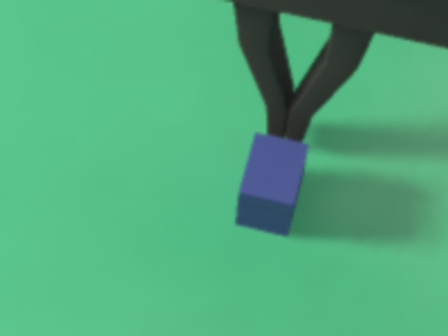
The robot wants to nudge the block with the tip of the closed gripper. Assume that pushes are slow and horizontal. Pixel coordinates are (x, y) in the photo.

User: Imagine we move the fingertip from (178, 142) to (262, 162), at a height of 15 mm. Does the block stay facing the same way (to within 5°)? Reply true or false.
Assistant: false
